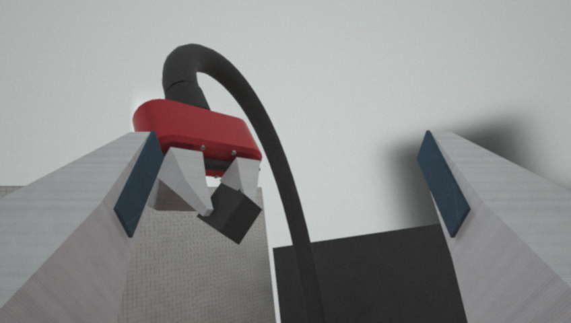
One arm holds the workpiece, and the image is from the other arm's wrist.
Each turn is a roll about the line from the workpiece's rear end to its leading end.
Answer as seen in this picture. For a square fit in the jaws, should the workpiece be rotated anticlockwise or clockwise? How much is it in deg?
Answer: 28 degrees anticlockwise

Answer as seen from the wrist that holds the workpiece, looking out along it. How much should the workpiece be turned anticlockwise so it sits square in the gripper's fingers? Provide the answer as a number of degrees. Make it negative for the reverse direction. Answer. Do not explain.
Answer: -28
